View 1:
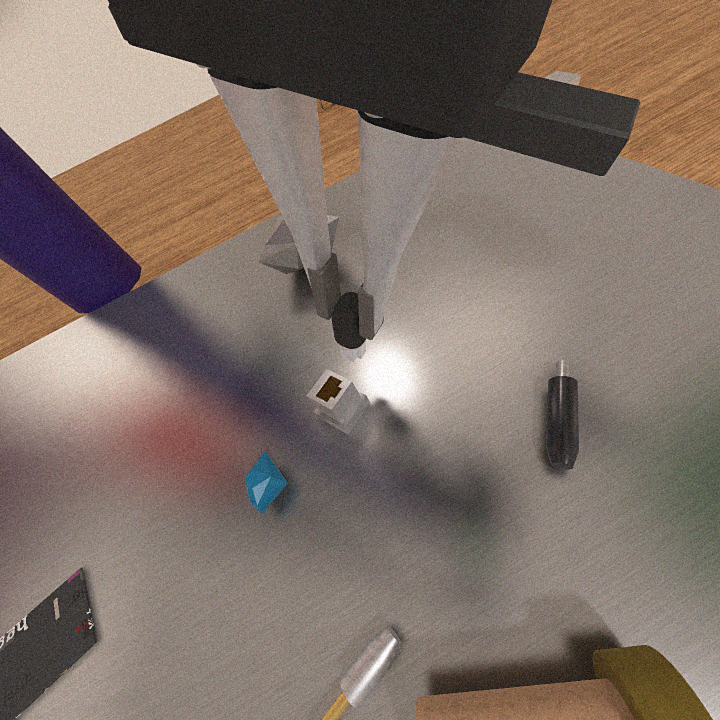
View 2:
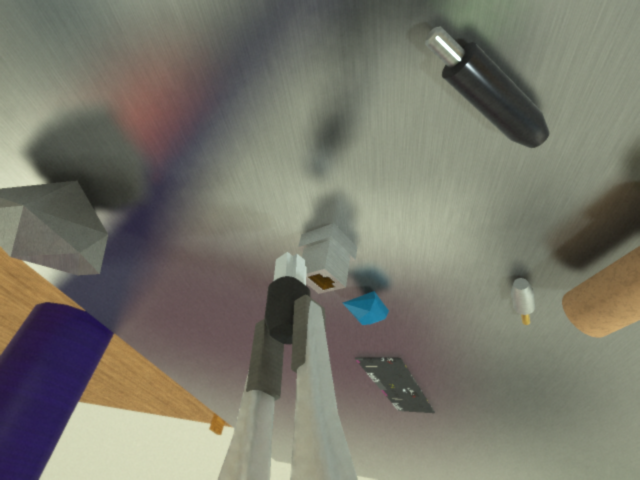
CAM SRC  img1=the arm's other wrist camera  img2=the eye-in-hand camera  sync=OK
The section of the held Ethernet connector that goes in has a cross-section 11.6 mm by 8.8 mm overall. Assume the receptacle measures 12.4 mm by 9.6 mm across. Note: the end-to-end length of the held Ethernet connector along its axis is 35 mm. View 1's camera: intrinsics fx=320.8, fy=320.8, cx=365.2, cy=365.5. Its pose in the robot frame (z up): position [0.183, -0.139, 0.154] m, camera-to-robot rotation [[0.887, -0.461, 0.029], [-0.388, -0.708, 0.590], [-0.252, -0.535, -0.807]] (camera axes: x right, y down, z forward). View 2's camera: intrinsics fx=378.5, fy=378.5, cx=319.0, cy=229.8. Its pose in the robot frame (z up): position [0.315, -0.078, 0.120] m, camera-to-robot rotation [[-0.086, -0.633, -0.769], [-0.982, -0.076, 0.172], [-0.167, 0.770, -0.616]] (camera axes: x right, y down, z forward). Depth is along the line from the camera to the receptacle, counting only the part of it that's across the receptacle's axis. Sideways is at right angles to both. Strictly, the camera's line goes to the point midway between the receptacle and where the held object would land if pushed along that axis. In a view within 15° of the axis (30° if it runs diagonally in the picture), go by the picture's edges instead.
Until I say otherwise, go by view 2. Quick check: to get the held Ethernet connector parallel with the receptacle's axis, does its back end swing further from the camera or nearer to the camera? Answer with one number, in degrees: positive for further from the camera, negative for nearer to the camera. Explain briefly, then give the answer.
If it were straight, the held Ethernet connector would be seen about 58° from end-on
It's seen about 45° from end-on
Its back end leans 58 - 45 = 13° nearer to the camera, so its tip points further from the camera
=> +13
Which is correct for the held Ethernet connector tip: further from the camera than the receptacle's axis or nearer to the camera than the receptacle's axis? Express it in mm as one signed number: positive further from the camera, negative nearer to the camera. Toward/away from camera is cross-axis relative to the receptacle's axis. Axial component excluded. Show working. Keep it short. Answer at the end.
View 2: tip at (291, 262), receptacle at (321, 281)
View 1: tip at (353, 350), receptacle at (328, 388)
Let g be the gap along the axis, d the offset away from view 2's camera, and s the offset to the right in view 2
s ≈ -14.7 mm
In view 2 it looks -5.4 mm out along the axis: 0.86 g + 0.51 d + 0.02 s = -5.4
In view 1 it looks 20.2 mm across the axis (right is positive): -0.92 d - 0.4 s = 20.2
Solving: g = 3.3 mm, d = -15.6 mm
=> -15.6
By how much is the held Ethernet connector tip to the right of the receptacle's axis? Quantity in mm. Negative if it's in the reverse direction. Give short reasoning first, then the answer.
Tip at (291, 262), receptacle at (321, 281)
Gap along the axis ≈ 3.3 mm
Pushed straight in, it lands at (293, 256)
Its miss has a component of 33.3 px to the left
Scale that way ≈ 2.26 px/mm
Offset = 33.3 / 2.26 = 14.7 mm
=> -14.7
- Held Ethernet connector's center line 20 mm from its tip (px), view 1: (352, 326)
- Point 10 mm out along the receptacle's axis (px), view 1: (321, 377)
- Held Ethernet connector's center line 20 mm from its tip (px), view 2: (288, 299)
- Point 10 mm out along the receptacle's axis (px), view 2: (317, 301)
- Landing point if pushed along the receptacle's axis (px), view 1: (355, 354)
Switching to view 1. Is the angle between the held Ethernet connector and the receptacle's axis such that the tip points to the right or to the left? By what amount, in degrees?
10 degrees left
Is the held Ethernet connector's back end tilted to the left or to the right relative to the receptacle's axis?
Right
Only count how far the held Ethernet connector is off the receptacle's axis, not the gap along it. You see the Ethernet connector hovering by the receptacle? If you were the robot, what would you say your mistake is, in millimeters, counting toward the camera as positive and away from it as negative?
-9.4 mm
